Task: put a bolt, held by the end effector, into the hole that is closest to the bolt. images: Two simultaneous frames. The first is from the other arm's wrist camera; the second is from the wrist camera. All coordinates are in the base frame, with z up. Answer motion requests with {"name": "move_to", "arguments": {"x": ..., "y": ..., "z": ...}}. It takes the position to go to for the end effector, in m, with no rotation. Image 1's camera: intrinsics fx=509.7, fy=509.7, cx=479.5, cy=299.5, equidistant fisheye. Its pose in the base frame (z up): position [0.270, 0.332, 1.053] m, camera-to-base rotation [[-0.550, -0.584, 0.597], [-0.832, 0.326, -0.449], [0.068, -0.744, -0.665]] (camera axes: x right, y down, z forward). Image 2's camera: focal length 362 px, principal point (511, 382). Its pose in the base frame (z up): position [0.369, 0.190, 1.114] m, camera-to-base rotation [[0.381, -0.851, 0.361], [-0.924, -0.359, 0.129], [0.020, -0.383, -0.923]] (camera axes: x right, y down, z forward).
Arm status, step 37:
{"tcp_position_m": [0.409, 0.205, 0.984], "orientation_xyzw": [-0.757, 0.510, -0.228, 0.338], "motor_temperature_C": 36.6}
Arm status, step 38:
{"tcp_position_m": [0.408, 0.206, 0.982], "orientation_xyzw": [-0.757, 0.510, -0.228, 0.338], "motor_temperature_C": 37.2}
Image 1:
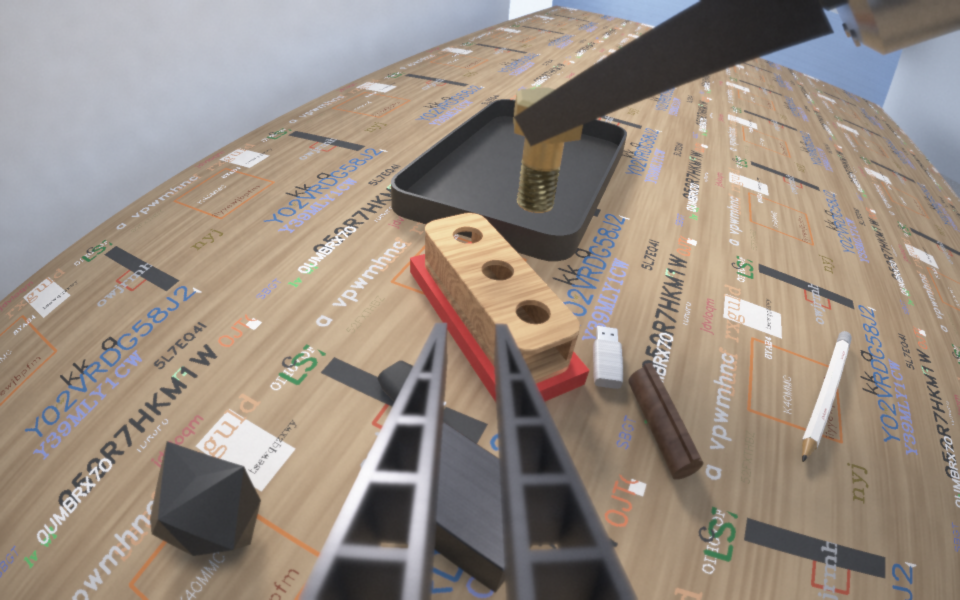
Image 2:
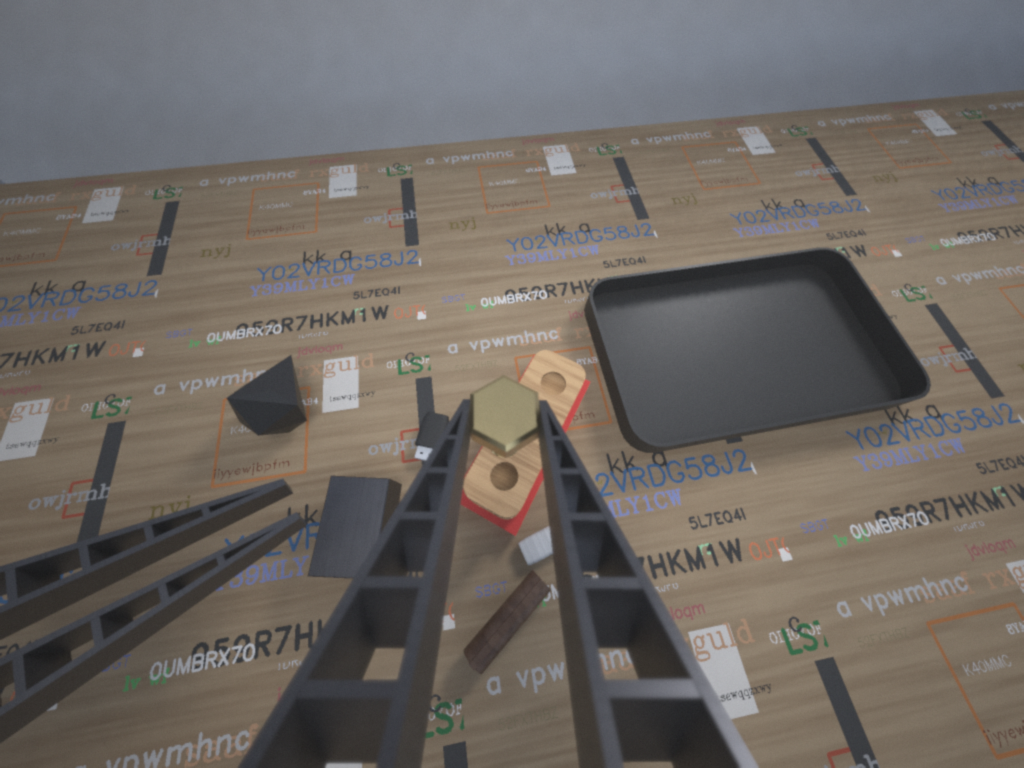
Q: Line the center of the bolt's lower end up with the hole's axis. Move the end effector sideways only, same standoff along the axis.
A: {"name": "move_to", "arguments": {"x": 0.401, "y": 0.203, "z": 0.982}}
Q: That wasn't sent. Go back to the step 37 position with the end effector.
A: {"name": "move_to", "arguments": {"x": 0.409, "y": 0.205, "z": 0.984}}
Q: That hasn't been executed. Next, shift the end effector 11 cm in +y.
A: {"name": "move_to", "arguments": {"x": 0.408, "y": 0.316, "z": 0.982}}
